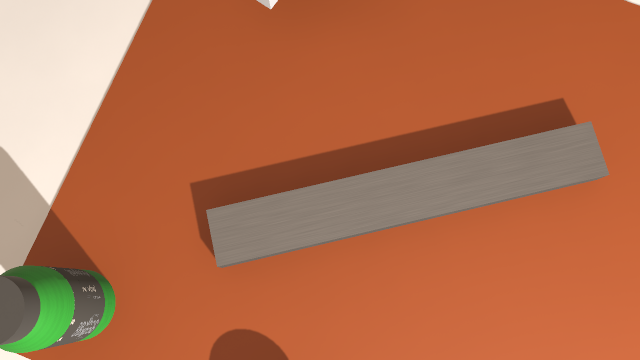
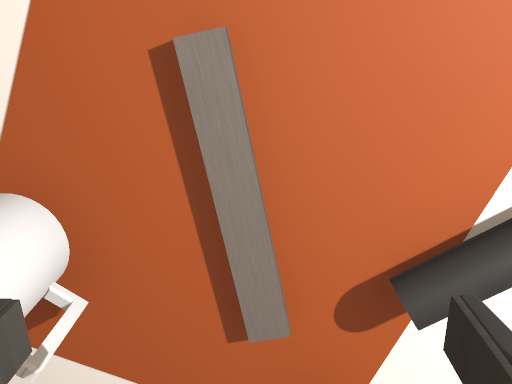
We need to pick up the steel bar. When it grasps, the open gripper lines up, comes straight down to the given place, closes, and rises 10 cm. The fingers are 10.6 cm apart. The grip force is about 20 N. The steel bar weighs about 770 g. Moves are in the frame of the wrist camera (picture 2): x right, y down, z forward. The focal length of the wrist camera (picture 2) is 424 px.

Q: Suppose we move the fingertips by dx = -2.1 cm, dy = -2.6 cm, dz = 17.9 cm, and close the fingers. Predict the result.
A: It's held firmly, and lifts cleanly.

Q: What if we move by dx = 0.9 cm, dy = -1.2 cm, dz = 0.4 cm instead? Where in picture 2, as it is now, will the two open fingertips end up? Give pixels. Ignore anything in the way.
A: (69, 274) and (473, 270)

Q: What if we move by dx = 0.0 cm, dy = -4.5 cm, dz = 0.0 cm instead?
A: (25, 149) and (444, 141)

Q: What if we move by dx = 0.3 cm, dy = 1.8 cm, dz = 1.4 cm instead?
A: (62, 371) and (434, 371)

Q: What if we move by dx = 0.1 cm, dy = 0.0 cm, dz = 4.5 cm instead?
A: (97, 286) and (392, 283)

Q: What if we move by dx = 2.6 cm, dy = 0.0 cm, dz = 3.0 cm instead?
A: (155, 296) and (484, 293)

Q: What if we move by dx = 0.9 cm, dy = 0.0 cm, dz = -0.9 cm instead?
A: (46, 337) and (505, 335)
